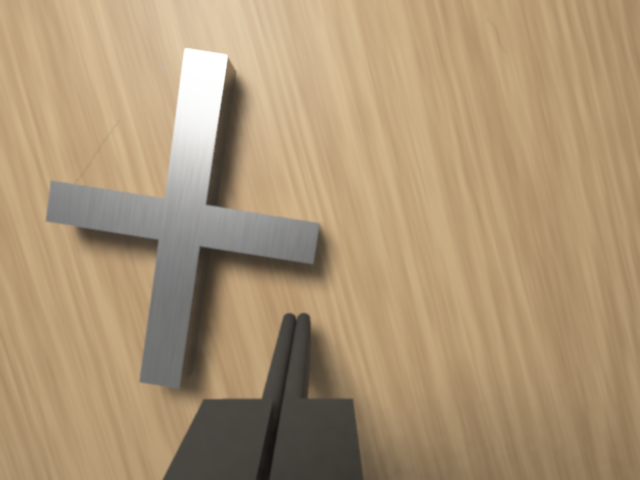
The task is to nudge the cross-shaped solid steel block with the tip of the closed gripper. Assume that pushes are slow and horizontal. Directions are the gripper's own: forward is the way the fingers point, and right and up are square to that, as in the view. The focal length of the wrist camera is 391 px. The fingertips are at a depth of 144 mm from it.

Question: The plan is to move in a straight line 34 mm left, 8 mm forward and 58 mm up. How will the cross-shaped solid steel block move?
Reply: It slides, and turns counterclockwise by about 35° (seen from above).

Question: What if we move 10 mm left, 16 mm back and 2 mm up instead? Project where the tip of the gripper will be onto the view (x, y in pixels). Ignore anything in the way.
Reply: [264, 347]

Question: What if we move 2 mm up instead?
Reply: [297, 327]

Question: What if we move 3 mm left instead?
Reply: [287, 333]
